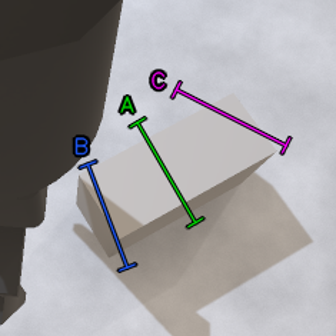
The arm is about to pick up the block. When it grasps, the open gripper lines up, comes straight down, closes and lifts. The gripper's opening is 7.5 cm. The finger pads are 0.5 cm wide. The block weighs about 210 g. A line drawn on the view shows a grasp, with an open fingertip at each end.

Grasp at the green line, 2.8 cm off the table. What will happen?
It's held firmly, and lifts cleanly.
